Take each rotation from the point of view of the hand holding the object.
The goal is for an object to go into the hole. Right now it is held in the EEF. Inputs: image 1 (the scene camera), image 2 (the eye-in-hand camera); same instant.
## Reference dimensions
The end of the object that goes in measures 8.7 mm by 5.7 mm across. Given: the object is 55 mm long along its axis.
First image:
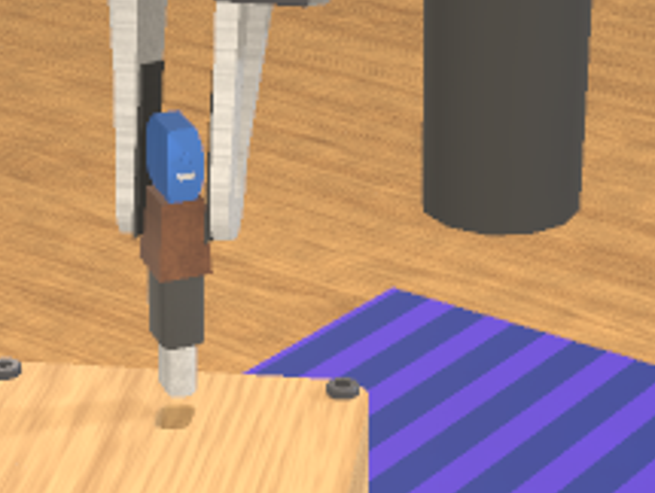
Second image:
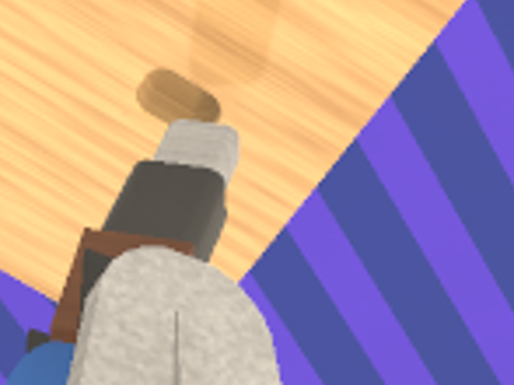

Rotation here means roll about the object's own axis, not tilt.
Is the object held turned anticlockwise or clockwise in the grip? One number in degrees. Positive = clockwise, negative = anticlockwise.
-30.9
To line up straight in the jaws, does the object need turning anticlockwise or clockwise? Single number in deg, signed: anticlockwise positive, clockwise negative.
-30.9
